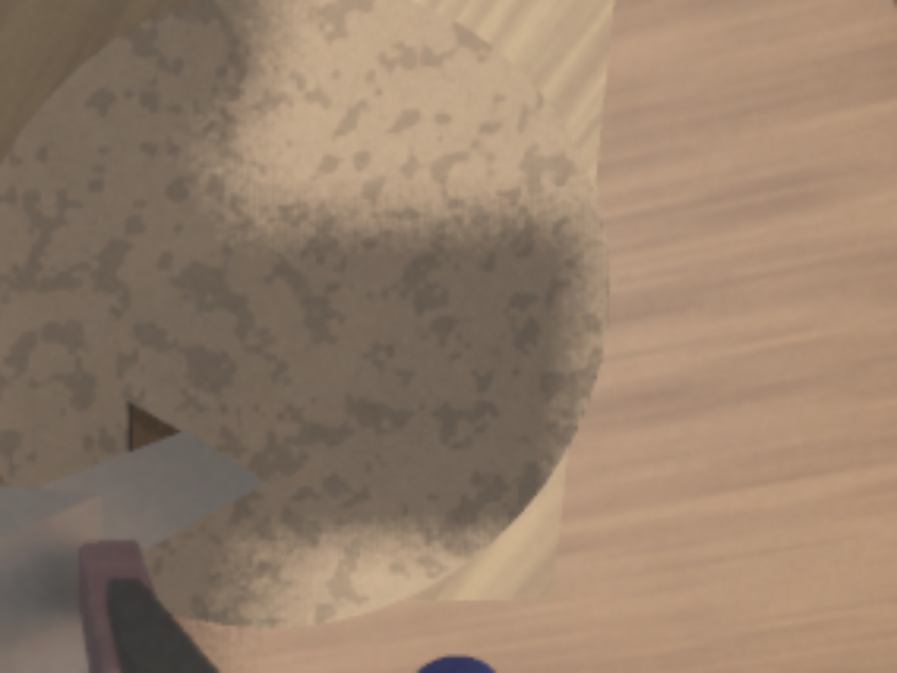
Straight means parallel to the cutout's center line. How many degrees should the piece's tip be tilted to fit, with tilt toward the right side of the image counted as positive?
-21°
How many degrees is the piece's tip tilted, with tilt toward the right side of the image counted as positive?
21°
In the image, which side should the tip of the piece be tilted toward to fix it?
Left
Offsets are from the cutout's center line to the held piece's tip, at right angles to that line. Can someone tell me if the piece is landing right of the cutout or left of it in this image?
It's landing right of it.
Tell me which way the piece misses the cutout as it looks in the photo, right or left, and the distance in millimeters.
Right, 7.4 millimeters
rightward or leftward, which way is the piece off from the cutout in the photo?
rightward
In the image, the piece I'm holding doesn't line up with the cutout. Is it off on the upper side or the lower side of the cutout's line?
lower
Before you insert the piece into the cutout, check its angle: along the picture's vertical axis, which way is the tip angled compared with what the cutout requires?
Down
